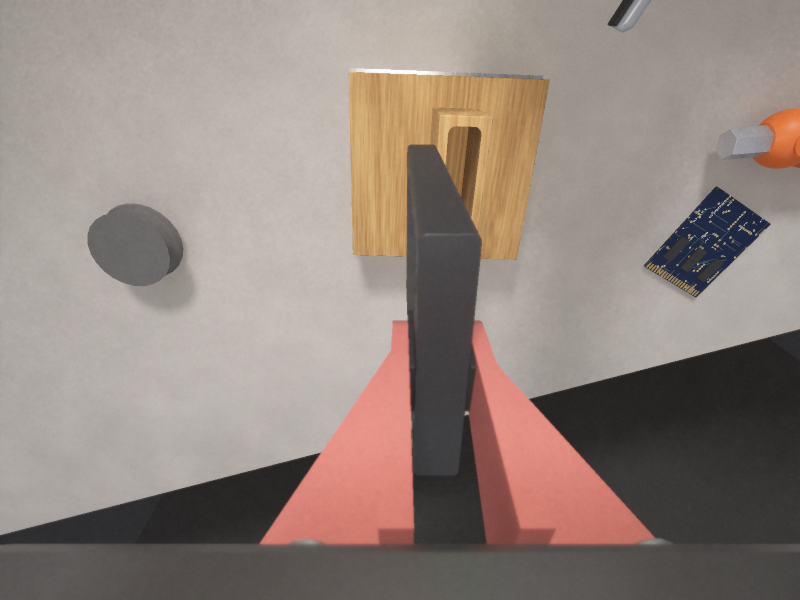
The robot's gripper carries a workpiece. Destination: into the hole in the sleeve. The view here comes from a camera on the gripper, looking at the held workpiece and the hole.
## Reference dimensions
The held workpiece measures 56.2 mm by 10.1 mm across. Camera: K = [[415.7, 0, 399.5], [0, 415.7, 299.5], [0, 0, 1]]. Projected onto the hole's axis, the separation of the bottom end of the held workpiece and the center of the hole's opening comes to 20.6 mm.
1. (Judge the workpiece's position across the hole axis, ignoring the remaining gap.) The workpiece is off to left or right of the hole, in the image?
Left

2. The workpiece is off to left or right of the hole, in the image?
Left

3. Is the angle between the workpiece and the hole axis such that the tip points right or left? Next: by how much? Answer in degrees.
0°

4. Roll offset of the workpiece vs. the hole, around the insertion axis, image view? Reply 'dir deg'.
ccw 2

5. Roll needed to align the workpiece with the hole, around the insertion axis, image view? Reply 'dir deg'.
cw 2
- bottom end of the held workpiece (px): (420, 223)
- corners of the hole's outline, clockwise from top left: (448, 125), (482, 127), (465, 268), (436, 267)
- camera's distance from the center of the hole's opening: 17.9 cm
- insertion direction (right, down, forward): [0.00, -0.49, 0.87]
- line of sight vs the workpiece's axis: 19°
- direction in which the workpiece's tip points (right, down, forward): [0.00, -0.49, 0.87]
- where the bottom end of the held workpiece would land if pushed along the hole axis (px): (417, 207)
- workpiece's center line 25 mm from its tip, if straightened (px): (423, 248)
